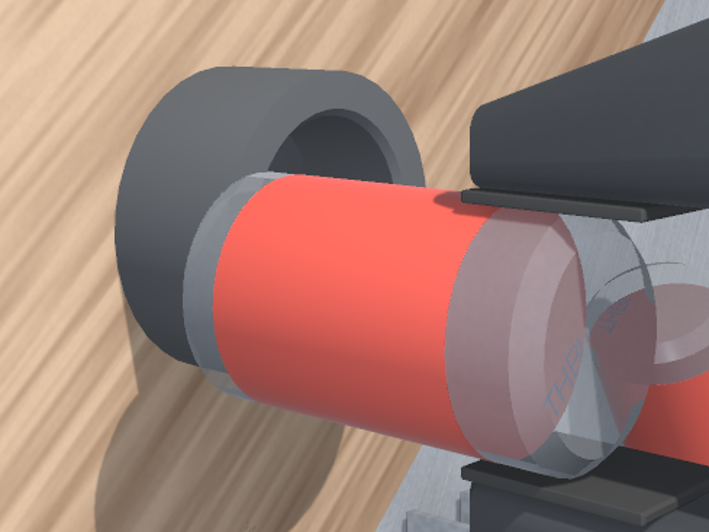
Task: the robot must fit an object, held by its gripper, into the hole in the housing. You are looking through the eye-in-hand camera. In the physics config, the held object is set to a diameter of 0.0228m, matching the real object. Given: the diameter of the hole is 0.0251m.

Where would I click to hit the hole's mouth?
[334, 230]

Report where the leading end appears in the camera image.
[246, 281]

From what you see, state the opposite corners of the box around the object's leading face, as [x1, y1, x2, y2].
[182, 190, 305, 374]

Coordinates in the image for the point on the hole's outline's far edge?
[400, 242]

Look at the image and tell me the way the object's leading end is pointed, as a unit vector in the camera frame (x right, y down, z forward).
[-0.71, 0.00, 0.70]

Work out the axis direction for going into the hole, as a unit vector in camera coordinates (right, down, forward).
[-0.71, 0.00, 0.70]

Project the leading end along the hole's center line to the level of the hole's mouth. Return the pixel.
[245, 281]

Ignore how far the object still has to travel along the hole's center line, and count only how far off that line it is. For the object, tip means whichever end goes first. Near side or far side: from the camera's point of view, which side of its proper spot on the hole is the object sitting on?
Near side

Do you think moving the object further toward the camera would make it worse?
Yes
